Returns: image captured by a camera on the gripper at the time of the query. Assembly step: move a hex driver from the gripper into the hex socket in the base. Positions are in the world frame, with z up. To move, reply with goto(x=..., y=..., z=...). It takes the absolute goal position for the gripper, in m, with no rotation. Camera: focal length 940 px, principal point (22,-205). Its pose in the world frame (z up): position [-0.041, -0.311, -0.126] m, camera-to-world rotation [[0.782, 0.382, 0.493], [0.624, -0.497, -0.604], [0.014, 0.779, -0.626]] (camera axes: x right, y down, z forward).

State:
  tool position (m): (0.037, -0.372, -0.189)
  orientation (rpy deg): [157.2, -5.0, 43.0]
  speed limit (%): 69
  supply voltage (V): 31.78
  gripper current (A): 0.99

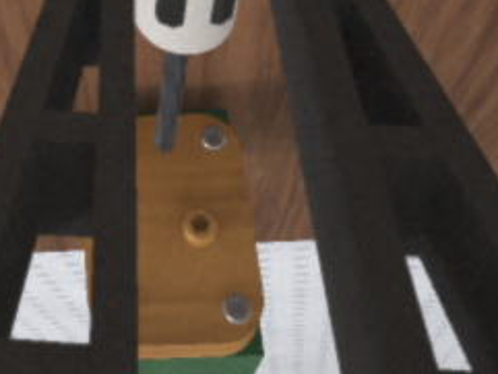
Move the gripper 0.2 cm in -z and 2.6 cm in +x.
goto(x=0.063, y=-0.372, z=-0.191)
